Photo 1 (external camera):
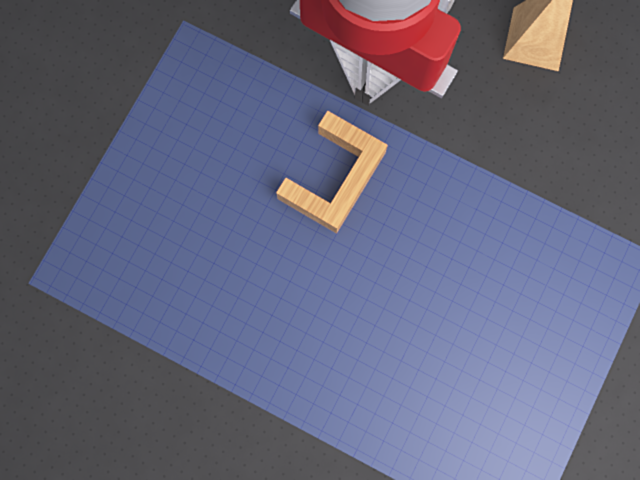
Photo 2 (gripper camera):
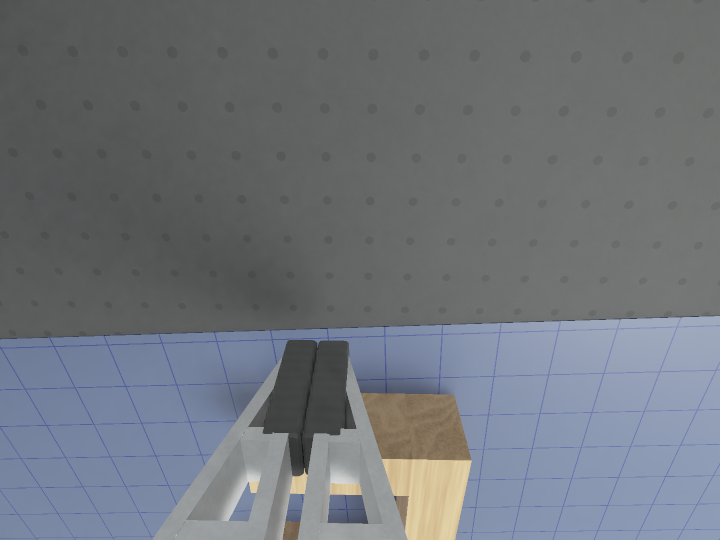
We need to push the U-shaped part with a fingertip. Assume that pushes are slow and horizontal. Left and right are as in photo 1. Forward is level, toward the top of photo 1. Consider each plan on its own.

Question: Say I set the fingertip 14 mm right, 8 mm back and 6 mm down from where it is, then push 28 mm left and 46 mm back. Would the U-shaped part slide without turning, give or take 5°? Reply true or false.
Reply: true

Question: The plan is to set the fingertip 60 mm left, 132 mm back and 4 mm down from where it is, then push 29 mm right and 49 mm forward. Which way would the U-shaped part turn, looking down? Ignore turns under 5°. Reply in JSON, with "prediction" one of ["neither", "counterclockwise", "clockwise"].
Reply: {"prediction": "neither"}

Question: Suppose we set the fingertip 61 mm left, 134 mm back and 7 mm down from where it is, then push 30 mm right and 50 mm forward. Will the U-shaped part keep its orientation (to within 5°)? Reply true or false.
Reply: true

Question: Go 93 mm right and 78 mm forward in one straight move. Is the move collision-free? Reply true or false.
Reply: true

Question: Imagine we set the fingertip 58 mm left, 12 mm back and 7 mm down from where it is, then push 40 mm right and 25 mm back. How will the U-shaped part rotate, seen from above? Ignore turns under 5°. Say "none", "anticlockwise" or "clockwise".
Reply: clockwise

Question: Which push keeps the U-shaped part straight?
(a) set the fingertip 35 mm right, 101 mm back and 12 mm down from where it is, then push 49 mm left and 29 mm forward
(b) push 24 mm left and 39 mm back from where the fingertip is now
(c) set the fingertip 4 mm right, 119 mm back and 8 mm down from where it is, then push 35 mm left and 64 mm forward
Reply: (a)

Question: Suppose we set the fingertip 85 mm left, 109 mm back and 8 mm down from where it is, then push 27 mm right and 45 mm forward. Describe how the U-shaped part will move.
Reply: It slides, and turns clockwise by about 15° (seen from above).

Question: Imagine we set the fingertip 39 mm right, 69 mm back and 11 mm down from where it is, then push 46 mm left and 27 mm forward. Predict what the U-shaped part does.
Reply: It slides, and turns counterclockwise by about 30° (seen from above).

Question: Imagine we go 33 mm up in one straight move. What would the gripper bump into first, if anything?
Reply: Nothing

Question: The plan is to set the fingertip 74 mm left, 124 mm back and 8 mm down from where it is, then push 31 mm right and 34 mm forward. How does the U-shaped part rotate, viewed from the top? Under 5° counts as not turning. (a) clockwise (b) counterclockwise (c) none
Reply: c
